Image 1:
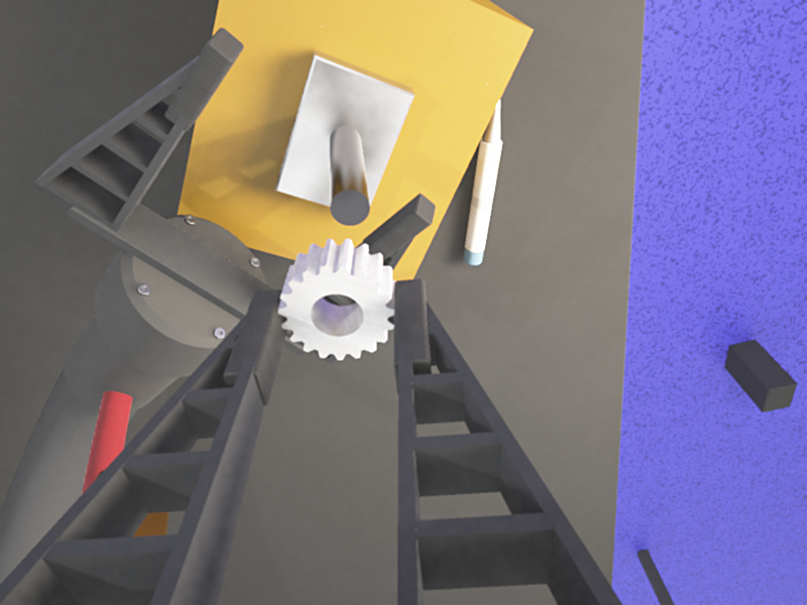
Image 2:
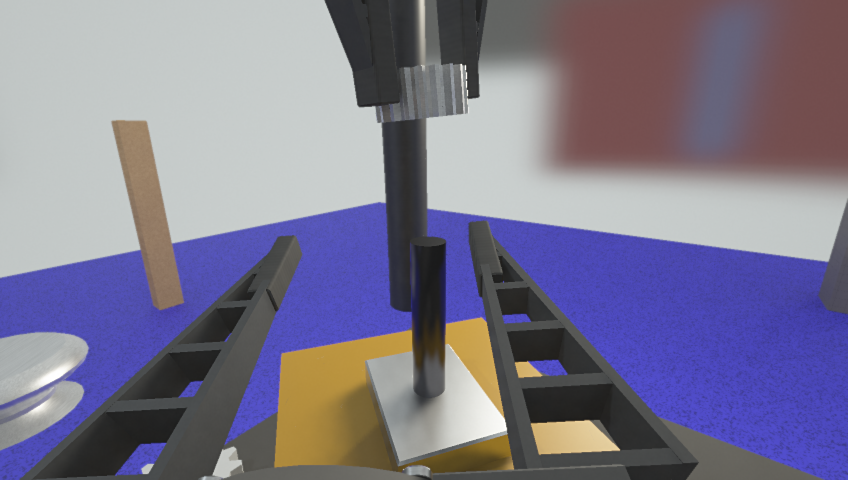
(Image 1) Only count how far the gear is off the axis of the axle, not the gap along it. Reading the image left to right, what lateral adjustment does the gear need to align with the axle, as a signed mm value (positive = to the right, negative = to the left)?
+4.0 mm
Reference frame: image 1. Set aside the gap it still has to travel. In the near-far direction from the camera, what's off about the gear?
It's too far from the camera.
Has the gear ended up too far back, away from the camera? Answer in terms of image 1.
Yes
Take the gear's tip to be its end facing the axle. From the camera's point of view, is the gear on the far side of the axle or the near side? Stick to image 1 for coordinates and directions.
The far side
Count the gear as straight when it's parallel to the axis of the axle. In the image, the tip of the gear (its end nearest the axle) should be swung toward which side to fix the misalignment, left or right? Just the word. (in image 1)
left
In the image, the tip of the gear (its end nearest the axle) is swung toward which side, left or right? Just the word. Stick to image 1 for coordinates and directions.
right
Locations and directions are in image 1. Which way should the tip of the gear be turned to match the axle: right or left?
Left
